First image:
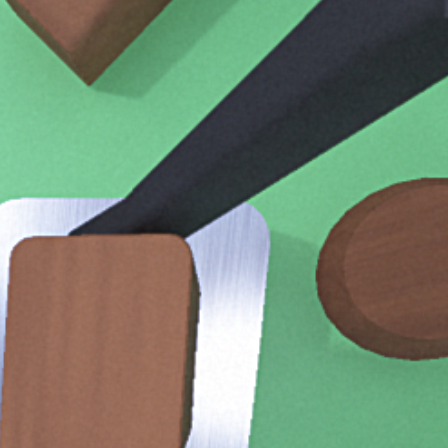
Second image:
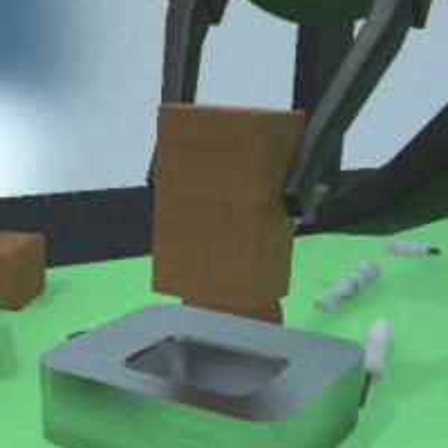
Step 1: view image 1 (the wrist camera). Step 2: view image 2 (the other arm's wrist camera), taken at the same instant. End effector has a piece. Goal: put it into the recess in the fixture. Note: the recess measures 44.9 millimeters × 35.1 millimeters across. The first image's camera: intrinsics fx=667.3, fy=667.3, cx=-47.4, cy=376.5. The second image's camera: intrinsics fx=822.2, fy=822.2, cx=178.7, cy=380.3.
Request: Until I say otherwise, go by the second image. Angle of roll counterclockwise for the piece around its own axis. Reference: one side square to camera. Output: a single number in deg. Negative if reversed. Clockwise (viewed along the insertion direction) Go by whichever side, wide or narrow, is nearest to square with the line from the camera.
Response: -25

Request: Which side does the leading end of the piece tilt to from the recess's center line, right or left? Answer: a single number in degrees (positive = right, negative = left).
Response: -1

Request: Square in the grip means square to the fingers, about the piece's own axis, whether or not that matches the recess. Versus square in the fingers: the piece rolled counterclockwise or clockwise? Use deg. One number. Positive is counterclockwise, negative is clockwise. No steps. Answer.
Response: -4

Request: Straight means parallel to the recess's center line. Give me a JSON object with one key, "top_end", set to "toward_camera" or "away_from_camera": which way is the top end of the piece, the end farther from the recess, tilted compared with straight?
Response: {"top_end": "away_from_camera"}

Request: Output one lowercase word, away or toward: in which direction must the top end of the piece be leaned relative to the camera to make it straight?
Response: toward

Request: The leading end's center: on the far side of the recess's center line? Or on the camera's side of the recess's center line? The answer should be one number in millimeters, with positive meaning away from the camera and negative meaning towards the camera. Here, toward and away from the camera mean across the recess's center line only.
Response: 20

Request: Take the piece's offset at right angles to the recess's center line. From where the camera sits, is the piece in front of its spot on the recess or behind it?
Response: behind
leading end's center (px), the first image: [132, 357]
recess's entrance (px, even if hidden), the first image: [70, 374]
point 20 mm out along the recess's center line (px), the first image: [50, 376]
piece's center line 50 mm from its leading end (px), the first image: [99, 356]
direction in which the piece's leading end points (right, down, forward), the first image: [0.37, -0.02, 0.93]
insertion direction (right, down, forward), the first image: [0.41, -0.02, 0.91]
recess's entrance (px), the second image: [206, 362]
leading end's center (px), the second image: [220, 292]
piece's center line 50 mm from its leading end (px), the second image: [230, 139]
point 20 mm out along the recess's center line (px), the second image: [209, 303]
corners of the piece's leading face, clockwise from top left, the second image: [146, 291], [189, 275], [292, 293], [256, 312]
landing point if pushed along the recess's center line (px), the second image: [218, 341]
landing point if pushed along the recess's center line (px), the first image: [143, 357]

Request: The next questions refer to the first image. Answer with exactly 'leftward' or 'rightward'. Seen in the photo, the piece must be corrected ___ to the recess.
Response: leftward

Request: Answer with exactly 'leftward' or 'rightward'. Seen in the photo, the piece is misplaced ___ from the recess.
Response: rightward
